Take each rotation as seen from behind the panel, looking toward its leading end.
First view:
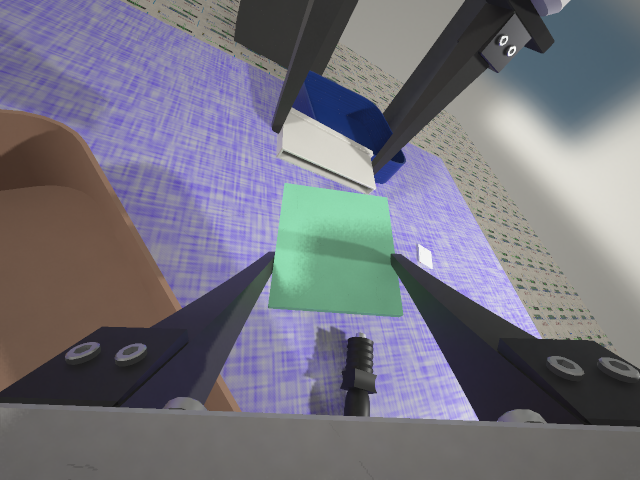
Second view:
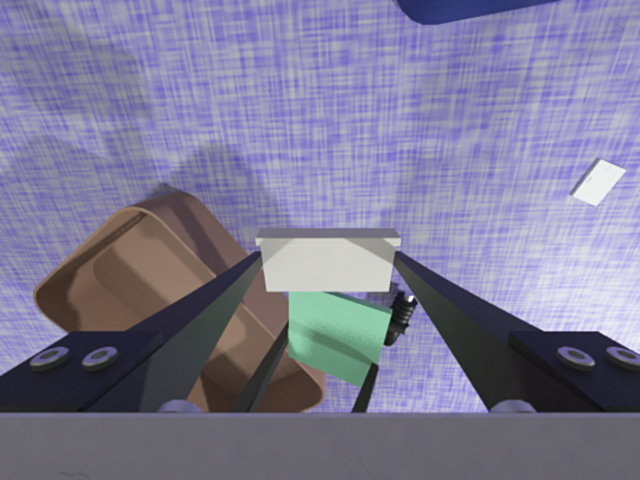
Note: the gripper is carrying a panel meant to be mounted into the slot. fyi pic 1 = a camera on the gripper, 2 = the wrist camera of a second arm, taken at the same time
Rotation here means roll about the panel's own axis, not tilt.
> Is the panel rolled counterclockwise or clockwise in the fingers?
Clockwise
